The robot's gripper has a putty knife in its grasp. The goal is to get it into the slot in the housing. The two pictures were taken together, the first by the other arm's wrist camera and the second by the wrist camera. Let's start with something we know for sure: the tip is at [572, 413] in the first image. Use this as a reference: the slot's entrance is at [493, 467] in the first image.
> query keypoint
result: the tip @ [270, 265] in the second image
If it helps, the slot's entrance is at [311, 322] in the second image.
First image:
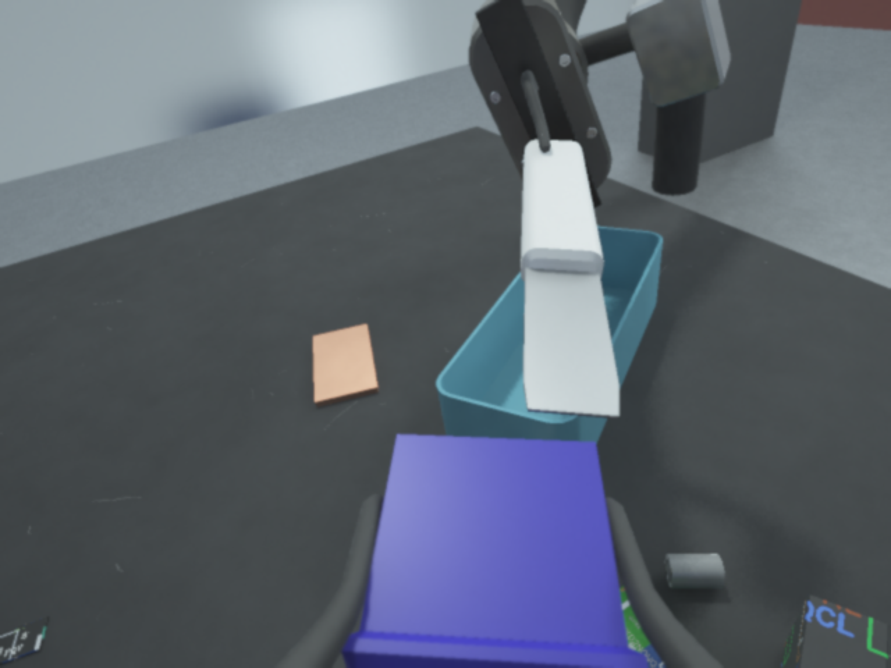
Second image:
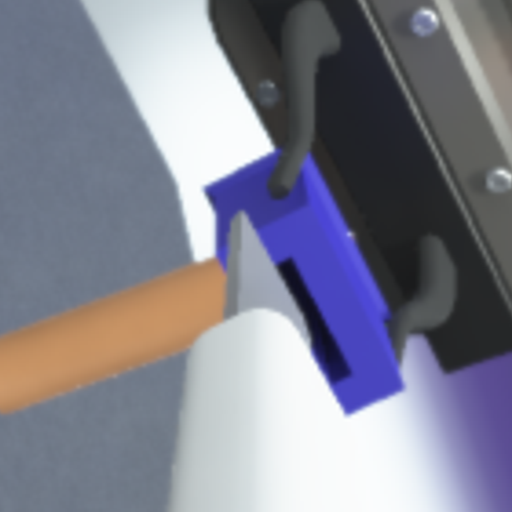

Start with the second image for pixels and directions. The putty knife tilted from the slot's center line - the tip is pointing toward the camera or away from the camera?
Away

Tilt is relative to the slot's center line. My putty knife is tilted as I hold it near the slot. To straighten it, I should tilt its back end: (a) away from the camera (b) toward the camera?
a

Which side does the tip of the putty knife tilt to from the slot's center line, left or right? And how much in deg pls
Right, 2 degrees

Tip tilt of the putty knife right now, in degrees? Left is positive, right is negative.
-2°

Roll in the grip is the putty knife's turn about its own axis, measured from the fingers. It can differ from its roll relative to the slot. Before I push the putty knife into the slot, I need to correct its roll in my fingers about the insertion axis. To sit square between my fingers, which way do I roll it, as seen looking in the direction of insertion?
Clockwise

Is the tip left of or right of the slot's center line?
Left

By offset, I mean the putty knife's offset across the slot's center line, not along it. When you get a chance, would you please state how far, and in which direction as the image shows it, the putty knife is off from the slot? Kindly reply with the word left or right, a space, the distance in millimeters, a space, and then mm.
left 4.5 mm

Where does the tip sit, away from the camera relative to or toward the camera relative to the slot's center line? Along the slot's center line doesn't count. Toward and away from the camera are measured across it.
Toward

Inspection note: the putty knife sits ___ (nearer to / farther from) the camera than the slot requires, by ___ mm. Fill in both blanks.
Nearer to, 14.5 mm
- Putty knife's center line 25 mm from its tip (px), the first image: [566, 336]
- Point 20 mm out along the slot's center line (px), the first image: [495, 389]
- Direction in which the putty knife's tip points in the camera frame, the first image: [-0.10, 0.63, -0.77]
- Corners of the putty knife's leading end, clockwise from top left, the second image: [237, 212], [243, 209], [302, 316], [296, 318]
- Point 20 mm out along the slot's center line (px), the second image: [321, 370]
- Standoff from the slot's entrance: 14.0 mm
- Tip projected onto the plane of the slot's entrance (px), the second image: [266, 236]
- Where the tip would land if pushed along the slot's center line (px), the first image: [580, 471]

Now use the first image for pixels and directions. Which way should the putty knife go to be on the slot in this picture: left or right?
left

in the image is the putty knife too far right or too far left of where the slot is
too far right
